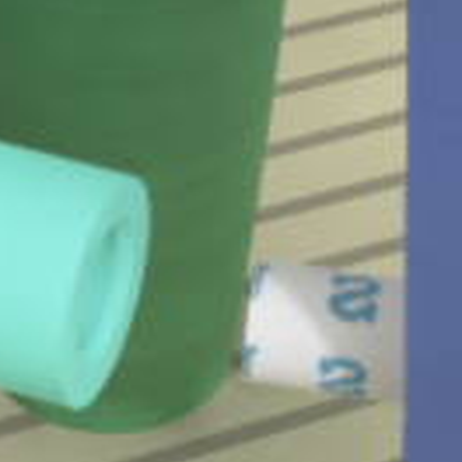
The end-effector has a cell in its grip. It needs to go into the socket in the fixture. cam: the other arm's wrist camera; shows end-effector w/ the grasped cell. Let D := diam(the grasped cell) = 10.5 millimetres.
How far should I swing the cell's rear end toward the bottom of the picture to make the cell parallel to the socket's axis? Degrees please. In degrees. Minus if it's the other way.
+7

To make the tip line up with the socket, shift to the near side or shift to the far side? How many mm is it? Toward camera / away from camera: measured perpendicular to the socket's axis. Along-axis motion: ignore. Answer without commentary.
4.4 mm to the near side

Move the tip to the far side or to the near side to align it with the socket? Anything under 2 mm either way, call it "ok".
near side

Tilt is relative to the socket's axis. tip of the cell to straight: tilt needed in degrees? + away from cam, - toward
+7°

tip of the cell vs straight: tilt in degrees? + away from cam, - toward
-7°

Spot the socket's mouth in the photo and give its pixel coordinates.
[106, 293]

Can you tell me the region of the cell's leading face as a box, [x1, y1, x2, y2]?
[239, 260, 260, 377]

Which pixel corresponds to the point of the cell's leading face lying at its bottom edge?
[241, 377]

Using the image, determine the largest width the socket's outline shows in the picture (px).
129

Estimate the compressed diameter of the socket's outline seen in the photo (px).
35

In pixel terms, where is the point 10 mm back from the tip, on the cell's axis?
[366, 335]

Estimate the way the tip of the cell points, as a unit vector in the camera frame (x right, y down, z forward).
[-0.98, -0.14, 0.12]

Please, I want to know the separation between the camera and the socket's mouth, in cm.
19.3 cm

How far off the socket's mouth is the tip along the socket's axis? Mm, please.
11.6 mm

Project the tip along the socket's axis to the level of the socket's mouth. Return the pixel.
[123, 285]

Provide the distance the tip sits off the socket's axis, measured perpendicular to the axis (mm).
4.5
